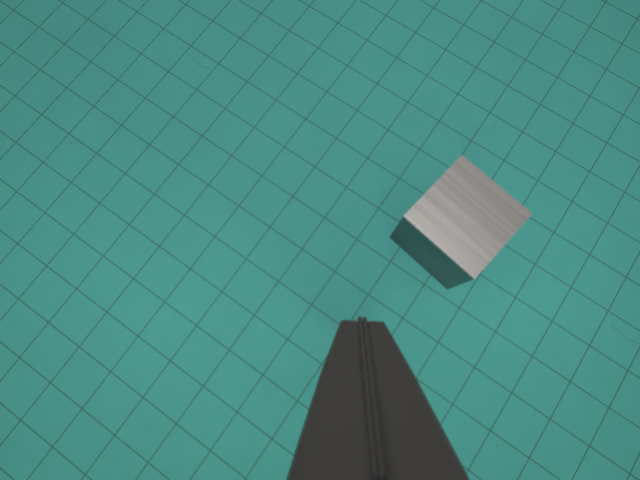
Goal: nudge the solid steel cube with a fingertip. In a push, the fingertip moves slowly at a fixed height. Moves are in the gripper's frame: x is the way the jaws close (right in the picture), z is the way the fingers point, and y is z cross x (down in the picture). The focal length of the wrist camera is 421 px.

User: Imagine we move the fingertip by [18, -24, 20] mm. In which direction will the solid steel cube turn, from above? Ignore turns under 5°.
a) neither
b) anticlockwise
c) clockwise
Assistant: c

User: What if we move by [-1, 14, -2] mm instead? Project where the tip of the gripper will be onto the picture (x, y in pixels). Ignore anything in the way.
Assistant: [354, 385]

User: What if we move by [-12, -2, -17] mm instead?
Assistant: [309, 384]
